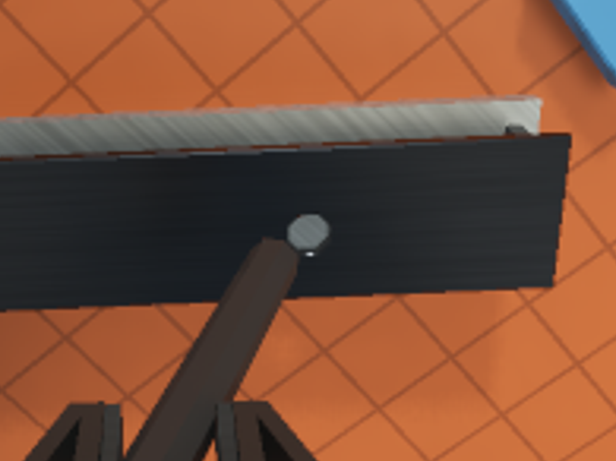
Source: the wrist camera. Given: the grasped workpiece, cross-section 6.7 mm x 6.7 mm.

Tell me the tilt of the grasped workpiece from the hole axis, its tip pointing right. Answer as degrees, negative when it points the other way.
+19
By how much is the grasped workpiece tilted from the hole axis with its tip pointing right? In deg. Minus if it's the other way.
+19
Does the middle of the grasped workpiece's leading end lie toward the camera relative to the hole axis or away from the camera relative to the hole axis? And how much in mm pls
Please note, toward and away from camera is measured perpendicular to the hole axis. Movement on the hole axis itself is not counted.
Toward, 11.5 mm
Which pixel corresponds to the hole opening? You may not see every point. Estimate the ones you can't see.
[309, 235]
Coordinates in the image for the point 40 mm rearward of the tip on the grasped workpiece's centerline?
[185, 420]
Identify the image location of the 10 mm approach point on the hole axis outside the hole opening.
[317, 258]
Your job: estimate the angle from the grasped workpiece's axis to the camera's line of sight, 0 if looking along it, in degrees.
29°
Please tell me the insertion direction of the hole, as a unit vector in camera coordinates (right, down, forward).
[-0.01, -0.40, 0.92]
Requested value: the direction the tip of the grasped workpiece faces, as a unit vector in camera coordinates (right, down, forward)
[0.32, -0.41, 0.85]
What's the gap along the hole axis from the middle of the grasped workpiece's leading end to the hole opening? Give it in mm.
30.5 mm
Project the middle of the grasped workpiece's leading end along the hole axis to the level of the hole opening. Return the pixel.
[255, 186]
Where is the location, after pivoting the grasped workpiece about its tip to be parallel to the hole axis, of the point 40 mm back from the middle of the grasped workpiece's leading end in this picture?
[314, 419]
